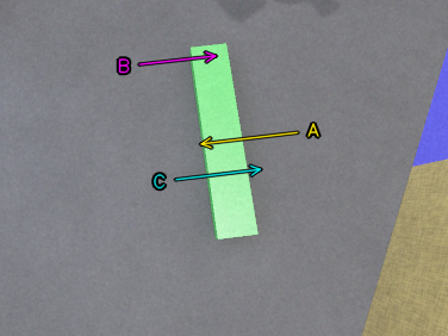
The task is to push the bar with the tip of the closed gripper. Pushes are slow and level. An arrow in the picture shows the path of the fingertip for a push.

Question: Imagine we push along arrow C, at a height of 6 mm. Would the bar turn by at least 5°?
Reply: Yes.
